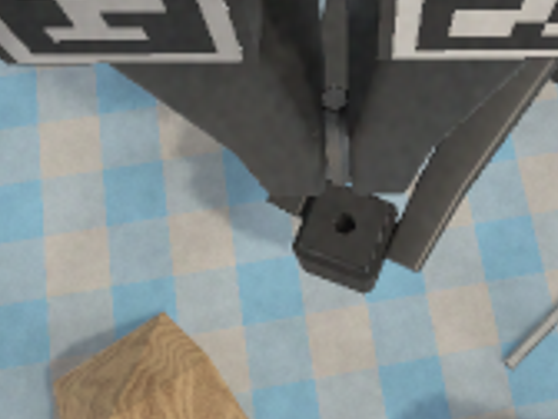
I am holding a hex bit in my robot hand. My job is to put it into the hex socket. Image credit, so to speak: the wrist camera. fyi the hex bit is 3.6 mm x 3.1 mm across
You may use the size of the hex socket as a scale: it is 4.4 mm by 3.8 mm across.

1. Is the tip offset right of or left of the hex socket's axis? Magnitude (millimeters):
left, 0.1 mm
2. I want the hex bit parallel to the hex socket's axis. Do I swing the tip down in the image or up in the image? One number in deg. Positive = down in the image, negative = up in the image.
-1
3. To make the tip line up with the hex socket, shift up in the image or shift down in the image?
down
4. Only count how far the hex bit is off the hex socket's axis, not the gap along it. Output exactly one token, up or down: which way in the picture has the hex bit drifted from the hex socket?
up
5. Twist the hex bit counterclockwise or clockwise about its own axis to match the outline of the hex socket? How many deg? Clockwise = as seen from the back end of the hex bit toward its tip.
Hard to tell from this view: probably between 32° clockwise and 9° counterclockwise. A closer look or another angle would help.
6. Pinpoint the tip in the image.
(341, 176)
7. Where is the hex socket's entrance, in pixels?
(344, 223)
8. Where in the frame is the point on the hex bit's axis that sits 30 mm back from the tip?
(335, 112)
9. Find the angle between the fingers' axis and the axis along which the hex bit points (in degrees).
0°
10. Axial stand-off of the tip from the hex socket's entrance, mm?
Unclear from nearly end-on: probably 14 to 31 mm. A side view would help.
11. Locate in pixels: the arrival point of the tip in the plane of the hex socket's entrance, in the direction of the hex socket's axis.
(344, 210)
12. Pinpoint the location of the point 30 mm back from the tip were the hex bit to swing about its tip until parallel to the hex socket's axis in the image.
(334, 115)
